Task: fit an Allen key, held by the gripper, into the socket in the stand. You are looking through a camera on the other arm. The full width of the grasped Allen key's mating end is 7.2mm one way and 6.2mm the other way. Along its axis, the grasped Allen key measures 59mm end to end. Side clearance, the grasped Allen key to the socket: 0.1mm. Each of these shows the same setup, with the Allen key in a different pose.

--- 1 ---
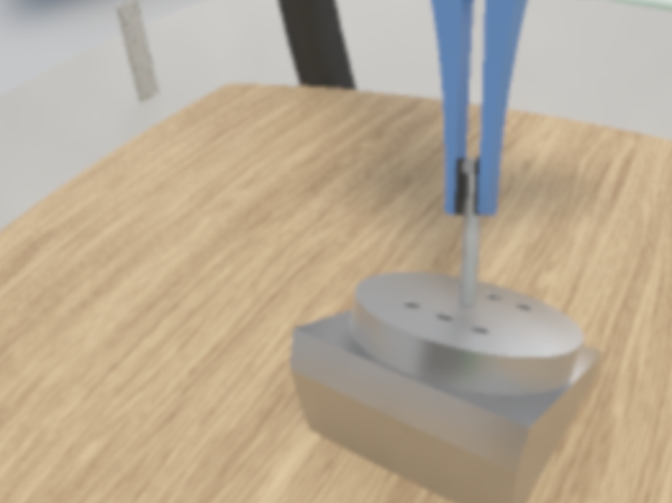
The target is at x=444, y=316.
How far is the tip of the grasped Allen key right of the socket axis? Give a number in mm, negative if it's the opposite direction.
8
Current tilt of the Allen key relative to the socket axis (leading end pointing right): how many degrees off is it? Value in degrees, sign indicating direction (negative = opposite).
9.6

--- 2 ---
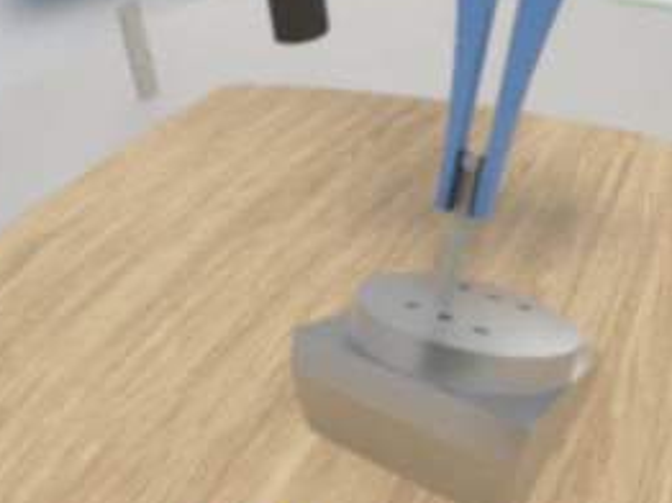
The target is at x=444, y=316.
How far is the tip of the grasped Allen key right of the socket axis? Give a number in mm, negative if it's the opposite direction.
-1
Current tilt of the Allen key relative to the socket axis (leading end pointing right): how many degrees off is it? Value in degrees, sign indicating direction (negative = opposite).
-0.5

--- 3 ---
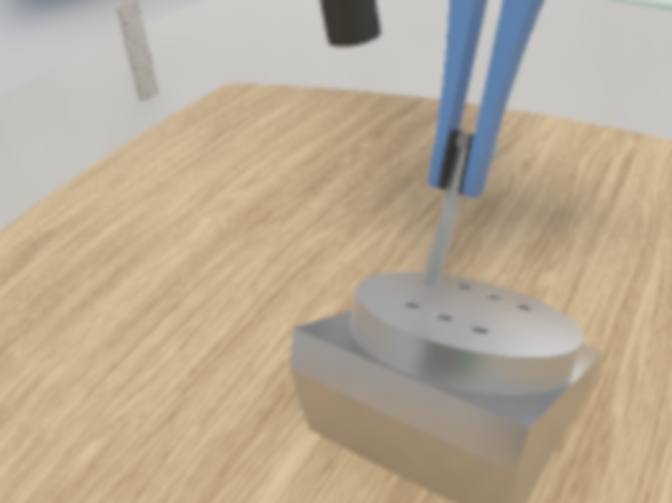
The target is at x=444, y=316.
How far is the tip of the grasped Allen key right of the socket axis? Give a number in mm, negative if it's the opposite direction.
-8
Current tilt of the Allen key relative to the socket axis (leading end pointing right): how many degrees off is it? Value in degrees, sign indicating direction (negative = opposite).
-3.6

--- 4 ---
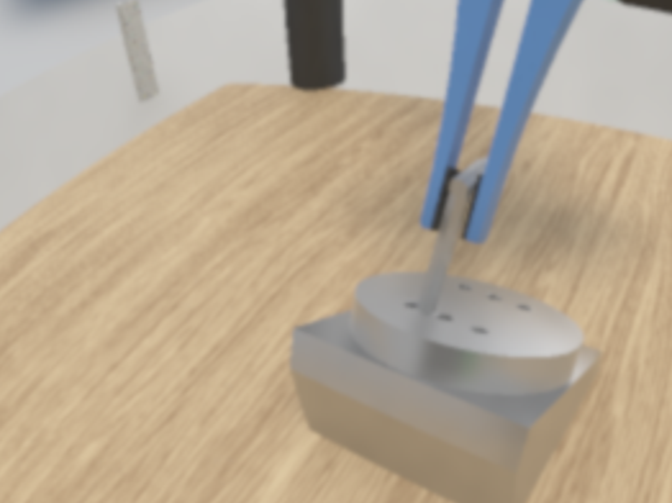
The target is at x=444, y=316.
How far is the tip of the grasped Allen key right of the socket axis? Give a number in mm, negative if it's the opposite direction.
-8
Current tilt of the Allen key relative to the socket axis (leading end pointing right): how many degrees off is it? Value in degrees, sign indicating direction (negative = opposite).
-4.4

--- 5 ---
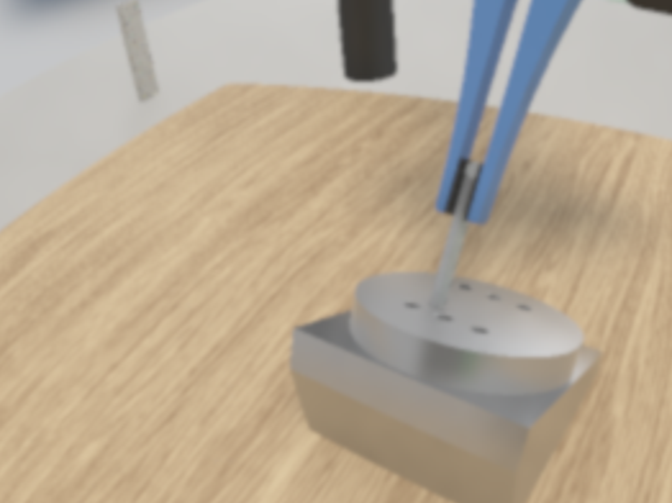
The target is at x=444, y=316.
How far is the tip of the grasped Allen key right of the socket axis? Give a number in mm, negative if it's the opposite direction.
-4
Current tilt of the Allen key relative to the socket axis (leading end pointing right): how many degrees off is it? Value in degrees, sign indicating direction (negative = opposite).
-4.2

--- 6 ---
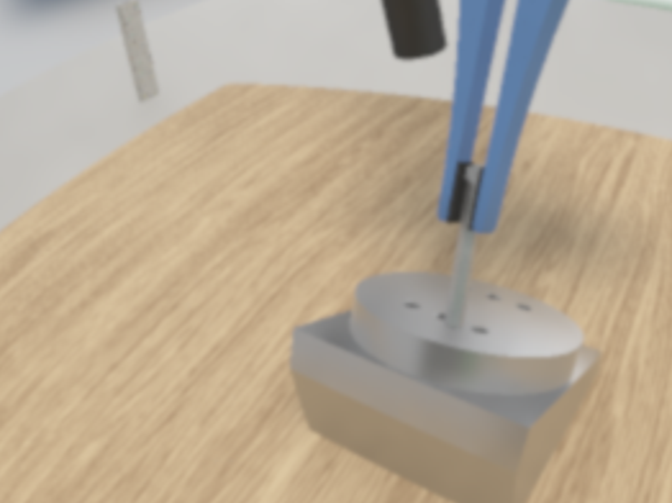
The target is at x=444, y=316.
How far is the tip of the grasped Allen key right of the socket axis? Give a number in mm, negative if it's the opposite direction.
4
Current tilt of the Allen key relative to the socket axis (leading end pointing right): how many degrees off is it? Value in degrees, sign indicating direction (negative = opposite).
2.5

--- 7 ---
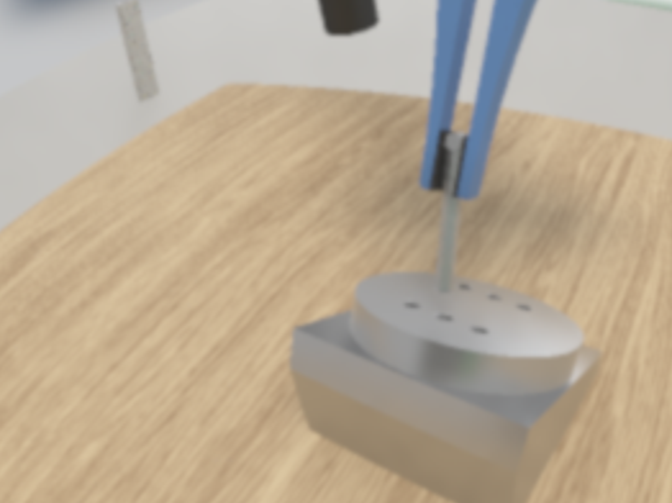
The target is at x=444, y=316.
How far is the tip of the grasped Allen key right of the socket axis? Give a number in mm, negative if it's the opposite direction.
-2
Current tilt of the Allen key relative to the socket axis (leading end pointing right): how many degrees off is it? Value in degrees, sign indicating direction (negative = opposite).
6.1
